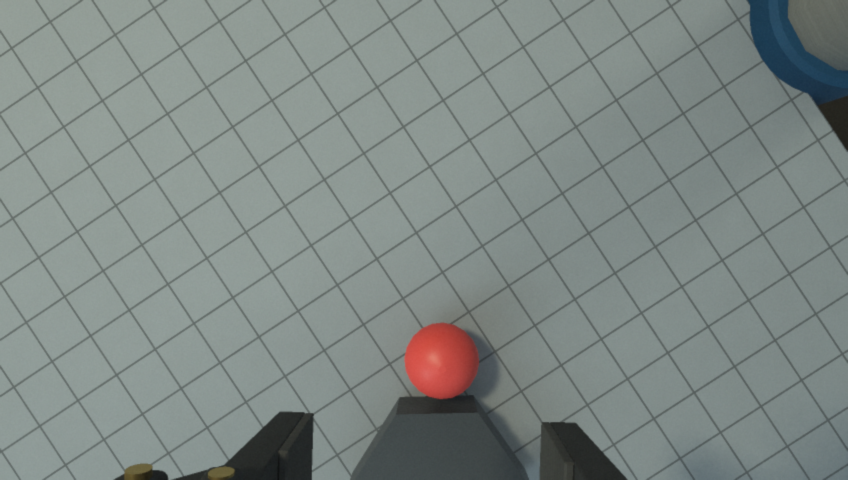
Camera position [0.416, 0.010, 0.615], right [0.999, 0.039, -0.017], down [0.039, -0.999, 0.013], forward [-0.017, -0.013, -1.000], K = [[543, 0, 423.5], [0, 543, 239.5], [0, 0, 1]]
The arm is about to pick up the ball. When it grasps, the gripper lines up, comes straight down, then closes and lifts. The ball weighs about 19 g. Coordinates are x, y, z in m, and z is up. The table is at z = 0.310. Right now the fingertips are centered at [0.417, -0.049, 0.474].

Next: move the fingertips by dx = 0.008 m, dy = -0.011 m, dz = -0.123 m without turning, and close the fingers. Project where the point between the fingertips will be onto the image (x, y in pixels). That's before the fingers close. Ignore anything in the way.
[445, 376]

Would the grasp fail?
Yes
